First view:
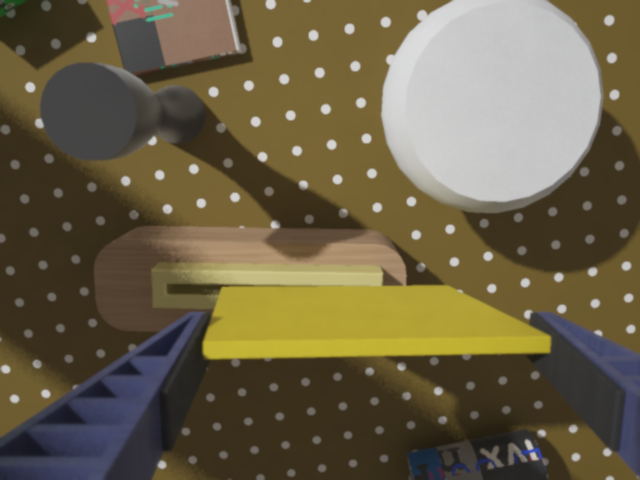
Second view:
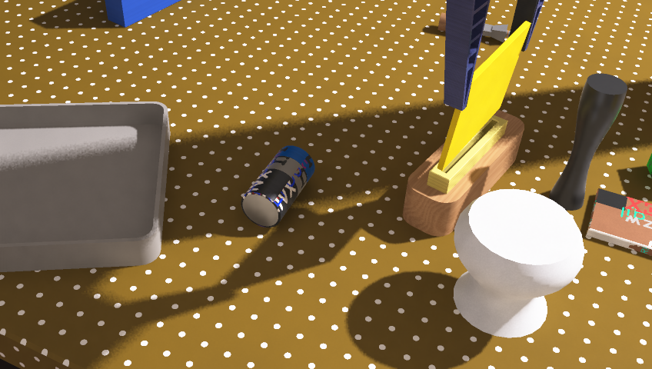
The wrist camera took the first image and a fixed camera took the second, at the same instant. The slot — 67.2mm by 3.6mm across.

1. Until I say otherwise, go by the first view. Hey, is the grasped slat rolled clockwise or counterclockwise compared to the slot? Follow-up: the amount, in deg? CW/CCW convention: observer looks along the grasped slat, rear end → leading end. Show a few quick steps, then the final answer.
Across its leading end, its midline runs from (222, 292) to (447, 290)
Matched to the slot, that would run from (222, 292) to (447, 290)
So it's rolled about 0°
Final answer: 0°

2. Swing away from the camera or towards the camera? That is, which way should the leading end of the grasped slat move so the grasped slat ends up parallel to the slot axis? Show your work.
Leading end at (337, 291)
50 mm back along its center line: (371, 333)
If it were straight, that would be at (345, 361)
The difference has a component of 29.1 px towards the camera
At about 4.52 px/mm, that's 29.1 / 4.52 = 6.4 mm
Its rear end leans asin(6.4 / 50) = 7° that way, so its leading end points away from the camera
Final answer: towards

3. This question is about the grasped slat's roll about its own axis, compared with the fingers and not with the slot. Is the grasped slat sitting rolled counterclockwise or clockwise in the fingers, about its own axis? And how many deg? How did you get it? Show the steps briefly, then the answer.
Across its leading end, its midline runs from (222, 292) to (447, 290)
Square in the fingers, that would run from (222, 293) to (447, 289)
So it's rolled about 1° clockwise
Final answer: clockwise, 1°

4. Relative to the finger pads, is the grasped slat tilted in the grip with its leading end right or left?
left

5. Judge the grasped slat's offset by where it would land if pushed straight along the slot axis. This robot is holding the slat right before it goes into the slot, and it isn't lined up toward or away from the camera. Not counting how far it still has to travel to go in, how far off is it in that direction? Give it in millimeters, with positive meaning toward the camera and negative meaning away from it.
+8.6 mm

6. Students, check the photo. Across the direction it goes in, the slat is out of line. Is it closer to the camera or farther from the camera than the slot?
Closer

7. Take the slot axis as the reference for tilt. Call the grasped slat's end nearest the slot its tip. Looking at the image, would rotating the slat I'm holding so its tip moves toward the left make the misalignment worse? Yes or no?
Yes

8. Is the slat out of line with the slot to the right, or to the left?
right

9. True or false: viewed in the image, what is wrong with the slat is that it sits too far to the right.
True
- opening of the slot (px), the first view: (267, 291)
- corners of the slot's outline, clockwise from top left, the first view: (165, 284), (368, 287), (367, 298), (166, 294)
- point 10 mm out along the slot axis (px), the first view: (264, 300)
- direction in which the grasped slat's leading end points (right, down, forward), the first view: [-0.10, -0.08, 0.99]
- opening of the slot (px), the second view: (470, 144)
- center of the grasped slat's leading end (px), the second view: (469, 136)
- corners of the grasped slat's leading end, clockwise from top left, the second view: (495, 105), (500, 107), (442, 171), (436, 168)
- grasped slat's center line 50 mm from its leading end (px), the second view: (492, 68)
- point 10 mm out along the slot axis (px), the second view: (473, 131)
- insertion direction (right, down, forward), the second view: [-0.05, 0.76, 0.65]
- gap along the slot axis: 21.8 mm
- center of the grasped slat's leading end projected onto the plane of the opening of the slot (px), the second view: (463, 166)
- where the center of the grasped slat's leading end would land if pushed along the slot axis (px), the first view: (334, 272)

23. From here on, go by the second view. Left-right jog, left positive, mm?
-1.4 mm
